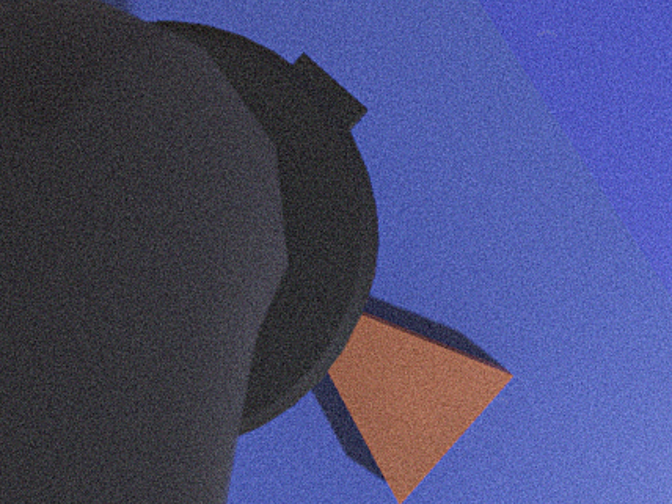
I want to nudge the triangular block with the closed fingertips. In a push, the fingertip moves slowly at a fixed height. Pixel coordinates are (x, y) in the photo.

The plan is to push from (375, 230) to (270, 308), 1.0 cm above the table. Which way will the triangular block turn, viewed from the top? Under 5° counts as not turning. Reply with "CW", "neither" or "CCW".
CCW
